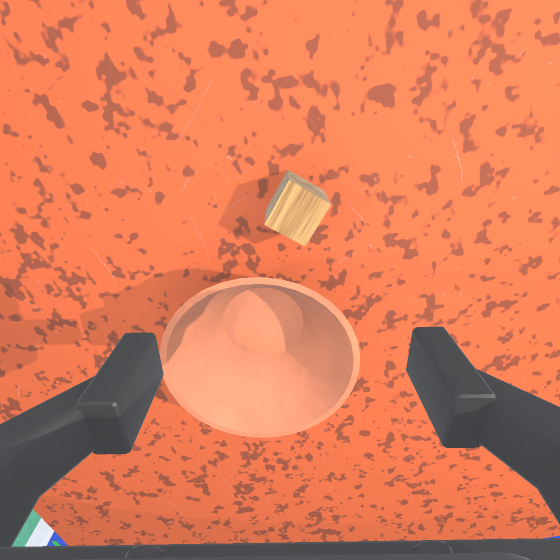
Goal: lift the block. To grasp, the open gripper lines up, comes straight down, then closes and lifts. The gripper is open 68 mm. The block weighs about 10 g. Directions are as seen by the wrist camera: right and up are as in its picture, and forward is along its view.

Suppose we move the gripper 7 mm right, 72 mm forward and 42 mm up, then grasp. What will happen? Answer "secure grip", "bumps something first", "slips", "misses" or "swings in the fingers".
misses

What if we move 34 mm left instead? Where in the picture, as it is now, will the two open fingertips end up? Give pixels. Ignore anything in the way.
[35, 354] and [282, 349]

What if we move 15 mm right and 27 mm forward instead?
[228, 338] and [422, 334]
